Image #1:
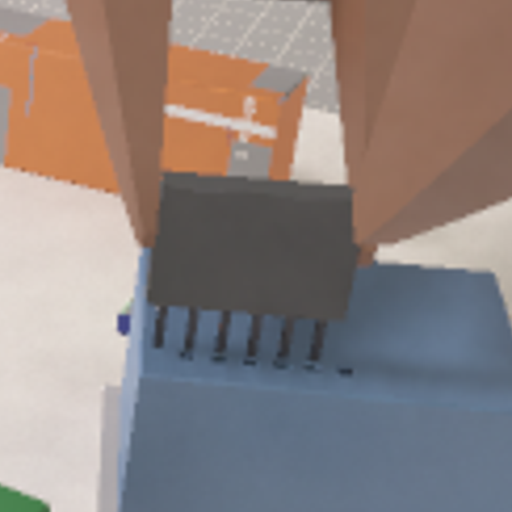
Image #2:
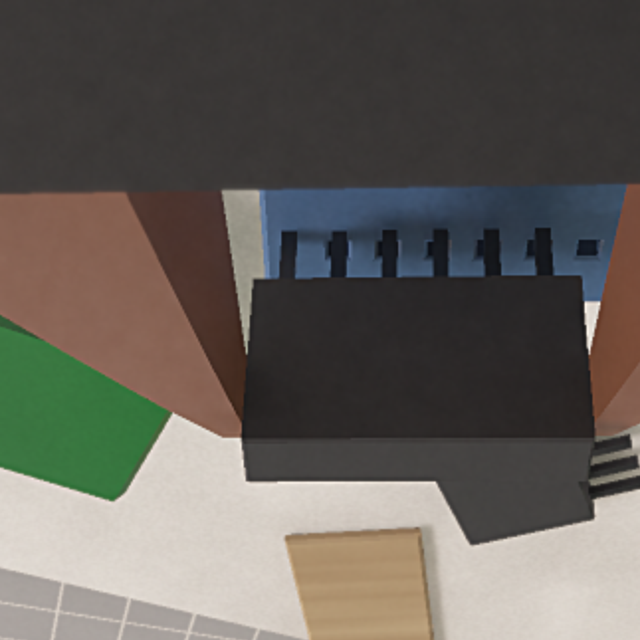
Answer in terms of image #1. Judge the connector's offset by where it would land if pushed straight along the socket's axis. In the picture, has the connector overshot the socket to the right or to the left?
It has overshot to the left.
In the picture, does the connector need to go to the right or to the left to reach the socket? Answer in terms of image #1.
It needs to go to the right.
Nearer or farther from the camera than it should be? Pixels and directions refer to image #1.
farther
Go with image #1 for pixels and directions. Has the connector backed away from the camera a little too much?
Yes
